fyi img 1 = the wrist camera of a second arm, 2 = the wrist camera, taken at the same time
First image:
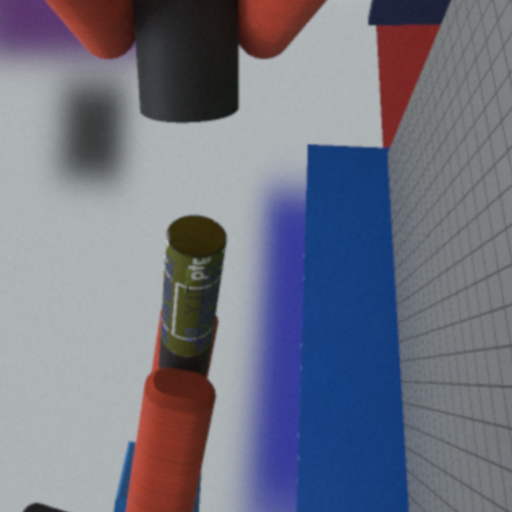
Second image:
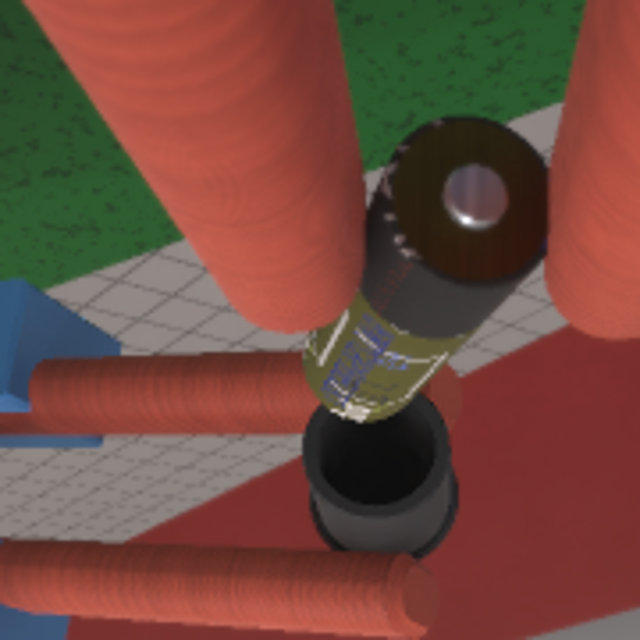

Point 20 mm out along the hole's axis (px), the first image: [192, 195]
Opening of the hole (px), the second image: [375, 448]
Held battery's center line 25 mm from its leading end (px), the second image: [406, 298]
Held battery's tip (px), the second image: [362, 362]
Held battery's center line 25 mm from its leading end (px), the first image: [189, 305]
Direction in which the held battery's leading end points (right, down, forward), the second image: [-0.22, 0.14, 0.97]
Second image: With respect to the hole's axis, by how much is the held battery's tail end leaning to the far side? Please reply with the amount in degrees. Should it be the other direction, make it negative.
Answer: -10
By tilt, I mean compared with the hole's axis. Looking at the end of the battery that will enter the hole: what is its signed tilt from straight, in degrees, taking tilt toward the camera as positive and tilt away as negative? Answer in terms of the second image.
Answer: -10°
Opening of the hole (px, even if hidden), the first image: [189, 110]
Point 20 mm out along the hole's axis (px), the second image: [367, 397]
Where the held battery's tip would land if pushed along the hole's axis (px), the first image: [192, 110]
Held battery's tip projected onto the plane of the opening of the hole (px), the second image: [375, 443]
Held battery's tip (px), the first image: [196, 234]
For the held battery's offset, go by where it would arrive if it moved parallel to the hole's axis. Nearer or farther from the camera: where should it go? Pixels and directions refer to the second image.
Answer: nearer
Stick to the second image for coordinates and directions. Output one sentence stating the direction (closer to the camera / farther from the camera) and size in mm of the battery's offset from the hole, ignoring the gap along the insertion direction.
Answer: The battery is 1 mm farther from the camera.
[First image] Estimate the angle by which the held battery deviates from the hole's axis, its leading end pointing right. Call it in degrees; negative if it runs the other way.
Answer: +6
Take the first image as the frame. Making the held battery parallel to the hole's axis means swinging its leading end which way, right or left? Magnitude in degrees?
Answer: Left, 6 deg
